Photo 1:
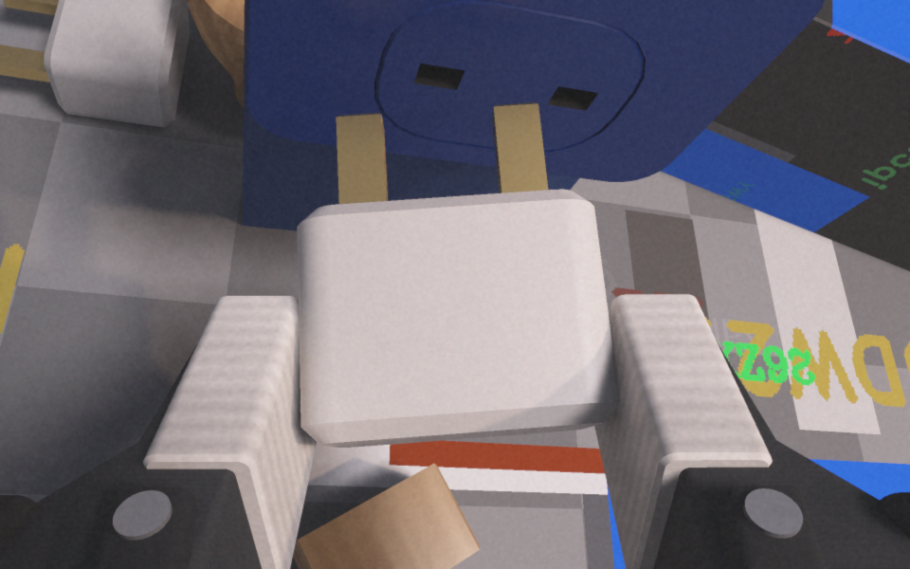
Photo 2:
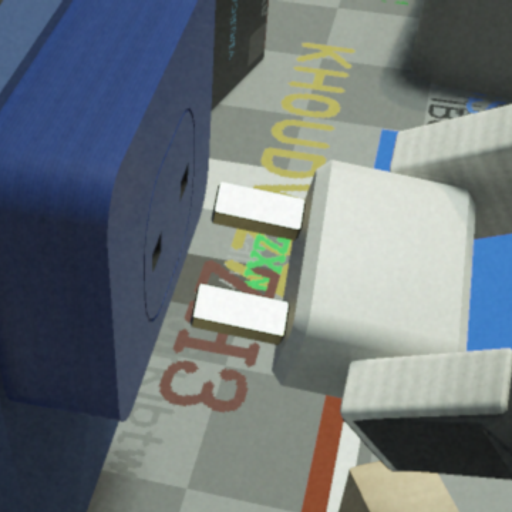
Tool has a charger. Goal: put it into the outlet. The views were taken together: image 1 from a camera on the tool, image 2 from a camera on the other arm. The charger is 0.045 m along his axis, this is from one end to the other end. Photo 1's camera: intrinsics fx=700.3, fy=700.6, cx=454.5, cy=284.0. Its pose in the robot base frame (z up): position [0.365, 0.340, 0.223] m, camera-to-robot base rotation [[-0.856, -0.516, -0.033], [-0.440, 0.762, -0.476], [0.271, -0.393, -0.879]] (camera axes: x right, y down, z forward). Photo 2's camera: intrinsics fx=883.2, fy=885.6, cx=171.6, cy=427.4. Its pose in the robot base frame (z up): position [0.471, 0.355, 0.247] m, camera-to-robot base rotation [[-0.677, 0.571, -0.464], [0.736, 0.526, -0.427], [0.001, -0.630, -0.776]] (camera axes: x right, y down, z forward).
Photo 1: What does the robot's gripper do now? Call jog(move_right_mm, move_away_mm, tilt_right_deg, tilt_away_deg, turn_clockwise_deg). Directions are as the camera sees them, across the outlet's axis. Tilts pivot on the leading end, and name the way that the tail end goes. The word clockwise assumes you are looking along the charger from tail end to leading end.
jog(10.6, 6.4, -2, -9, 16)
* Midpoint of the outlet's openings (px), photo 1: [507, 88]
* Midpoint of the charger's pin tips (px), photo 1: [437, 114]
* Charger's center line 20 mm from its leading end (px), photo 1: [447, 247]
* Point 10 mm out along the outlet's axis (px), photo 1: [511, 141]
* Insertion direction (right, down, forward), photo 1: [-0.03, -0.92, 0.40]
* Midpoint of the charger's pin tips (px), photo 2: [204, 252]
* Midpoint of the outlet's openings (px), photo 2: [171, 215]
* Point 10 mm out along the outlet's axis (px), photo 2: [222, 223]
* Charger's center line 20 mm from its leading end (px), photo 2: [313, 275]
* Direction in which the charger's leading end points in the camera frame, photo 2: [-0.98, -0.20, -0.02]
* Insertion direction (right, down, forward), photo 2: [-0.97, -0.18, 0.15]
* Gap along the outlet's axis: 0.90 cm
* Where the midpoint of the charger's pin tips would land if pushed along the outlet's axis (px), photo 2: [155, 244]
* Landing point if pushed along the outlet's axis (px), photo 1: [436, 64]
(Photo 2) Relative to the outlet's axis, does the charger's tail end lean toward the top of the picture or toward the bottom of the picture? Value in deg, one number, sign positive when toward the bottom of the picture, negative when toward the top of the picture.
+3
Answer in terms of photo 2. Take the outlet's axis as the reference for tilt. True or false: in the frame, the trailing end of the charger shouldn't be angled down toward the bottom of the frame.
True
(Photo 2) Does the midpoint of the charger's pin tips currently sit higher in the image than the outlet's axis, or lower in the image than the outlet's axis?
Lower
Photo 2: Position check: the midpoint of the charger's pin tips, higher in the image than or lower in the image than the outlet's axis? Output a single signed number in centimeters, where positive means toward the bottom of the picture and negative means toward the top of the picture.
+0.56
